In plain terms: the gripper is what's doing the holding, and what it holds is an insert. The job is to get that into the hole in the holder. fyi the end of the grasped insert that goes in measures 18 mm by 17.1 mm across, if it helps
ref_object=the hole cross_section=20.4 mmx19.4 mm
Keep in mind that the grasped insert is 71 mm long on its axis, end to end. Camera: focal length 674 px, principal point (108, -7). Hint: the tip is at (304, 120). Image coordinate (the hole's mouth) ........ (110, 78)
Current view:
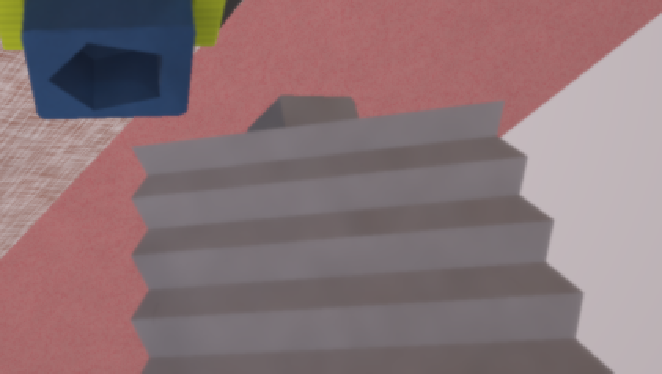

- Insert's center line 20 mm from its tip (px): (327, 245)
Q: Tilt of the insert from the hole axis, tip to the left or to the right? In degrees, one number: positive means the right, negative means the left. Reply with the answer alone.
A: 2
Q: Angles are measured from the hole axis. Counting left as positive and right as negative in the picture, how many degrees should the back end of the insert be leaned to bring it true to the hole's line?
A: -2°
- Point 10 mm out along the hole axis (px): (111, 130)
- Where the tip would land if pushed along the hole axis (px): (293, 71)
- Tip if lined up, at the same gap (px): (111, 127)
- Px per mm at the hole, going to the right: 5.8
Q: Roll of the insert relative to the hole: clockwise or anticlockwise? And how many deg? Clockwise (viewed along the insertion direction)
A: Anticlockwise, 16°
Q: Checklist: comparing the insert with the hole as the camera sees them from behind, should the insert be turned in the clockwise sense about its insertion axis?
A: Yes
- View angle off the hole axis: 56°
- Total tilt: 3°
